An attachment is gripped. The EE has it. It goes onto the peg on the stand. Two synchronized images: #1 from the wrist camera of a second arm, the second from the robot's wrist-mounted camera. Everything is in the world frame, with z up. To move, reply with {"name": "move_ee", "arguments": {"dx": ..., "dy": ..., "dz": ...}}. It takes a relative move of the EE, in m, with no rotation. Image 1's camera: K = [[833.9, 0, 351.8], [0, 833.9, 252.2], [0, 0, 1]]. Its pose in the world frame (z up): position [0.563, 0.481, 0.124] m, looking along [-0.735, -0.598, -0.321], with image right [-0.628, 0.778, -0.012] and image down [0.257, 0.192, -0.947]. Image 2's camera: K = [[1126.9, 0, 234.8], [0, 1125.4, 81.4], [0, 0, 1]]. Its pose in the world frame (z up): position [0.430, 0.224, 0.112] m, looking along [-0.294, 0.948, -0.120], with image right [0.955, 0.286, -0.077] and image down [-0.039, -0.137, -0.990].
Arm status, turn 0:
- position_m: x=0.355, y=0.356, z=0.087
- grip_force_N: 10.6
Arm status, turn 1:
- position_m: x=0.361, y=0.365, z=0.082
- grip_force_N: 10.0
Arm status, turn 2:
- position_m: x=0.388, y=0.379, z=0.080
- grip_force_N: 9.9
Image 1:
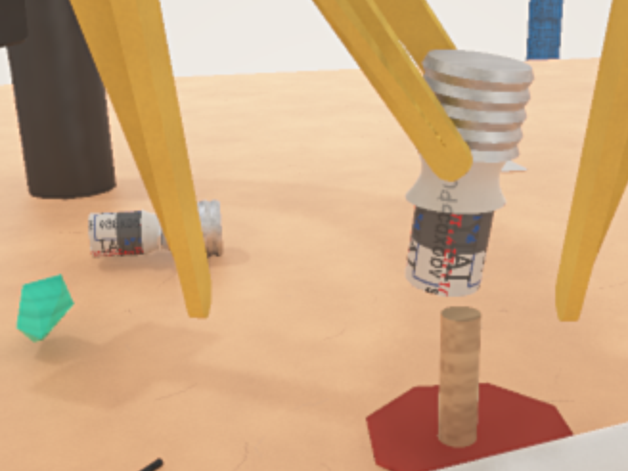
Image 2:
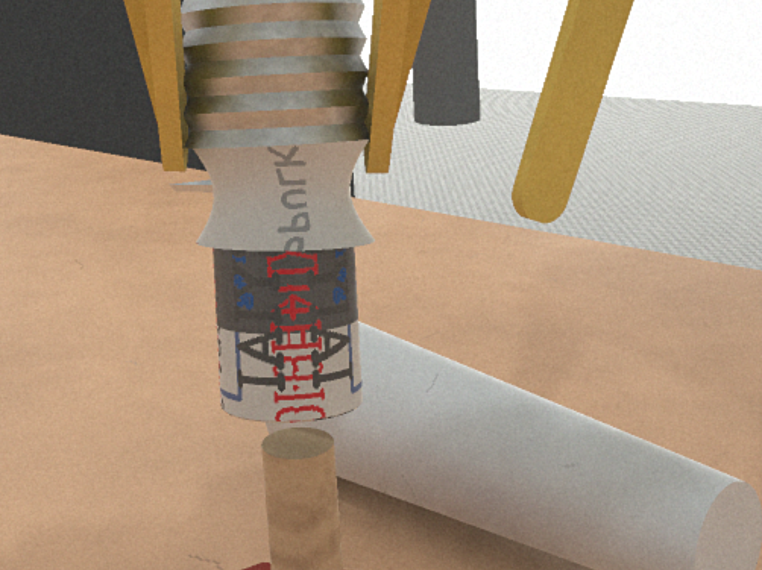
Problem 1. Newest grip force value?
9.9 N
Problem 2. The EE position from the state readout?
x=0.388, y=0.379, z=0.080
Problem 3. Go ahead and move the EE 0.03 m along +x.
{"name": "move_ee", "arguments": {"dx": 0.030, "dy": 0.000, "dz": 0.000}}
